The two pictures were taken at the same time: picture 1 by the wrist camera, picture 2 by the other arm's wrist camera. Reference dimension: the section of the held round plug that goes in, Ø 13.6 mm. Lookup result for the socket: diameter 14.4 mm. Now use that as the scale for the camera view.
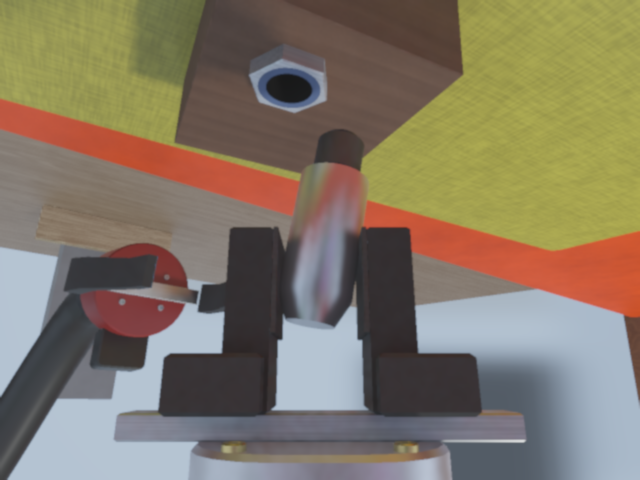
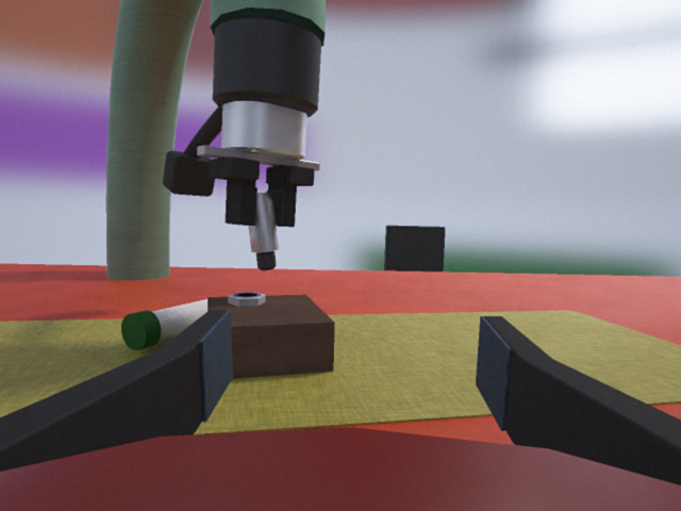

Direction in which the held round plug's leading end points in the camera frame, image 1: [0.17, -0.93, 0.33]
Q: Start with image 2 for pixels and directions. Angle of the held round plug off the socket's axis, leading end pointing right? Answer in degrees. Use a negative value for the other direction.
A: 7
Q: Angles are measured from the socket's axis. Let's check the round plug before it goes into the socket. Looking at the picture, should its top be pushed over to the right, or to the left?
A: Right
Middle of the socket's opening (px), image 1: (289, 89)
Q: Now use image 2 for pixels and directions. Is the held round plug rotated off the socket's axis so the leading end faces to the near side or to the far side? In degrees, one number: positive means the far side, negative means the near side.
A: 3
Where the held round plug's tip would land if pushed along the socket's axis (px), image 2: (267, 292)
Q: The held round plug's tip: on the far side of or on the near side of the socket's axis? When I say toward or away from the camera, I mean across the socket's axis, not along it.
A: Far side
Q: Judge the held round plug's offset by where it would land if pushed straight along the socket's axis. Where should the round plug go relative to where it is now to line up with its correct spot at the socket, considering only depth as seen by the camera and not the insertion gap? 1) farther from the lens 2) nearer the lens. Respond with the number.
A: 2
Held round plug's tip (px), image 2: (267, 269)
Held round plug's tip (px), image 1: (342, 138)
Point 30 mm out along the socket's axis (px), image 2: (247, 252)
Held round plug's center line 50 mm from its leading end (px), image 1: (313, 305)
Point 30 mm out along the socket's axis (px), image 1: (283, 177)
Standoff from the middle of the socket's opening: 16.9 mm
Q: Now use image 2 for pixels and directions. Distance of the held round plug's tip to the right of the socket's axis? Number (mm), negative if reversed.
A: 13.9
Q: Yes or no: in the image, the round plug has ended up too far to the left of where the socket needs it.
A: No
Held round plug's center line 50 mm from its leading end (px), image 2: (259, 199)
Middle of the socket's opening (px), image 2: (247, 294)
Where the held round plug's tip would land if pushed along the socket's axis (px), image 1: (343, 89)
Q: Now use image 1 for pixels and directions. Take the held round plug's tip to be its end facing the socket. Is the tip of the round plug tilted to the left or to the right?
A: The tip is tilted to the right.
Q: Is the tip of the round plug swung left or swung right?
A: It's swung right.
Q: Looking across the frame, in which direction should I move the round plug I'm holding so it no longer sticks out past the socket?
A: To the left.
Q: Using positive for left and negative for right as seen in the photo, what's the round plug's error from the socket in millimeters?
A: -16.6 mm
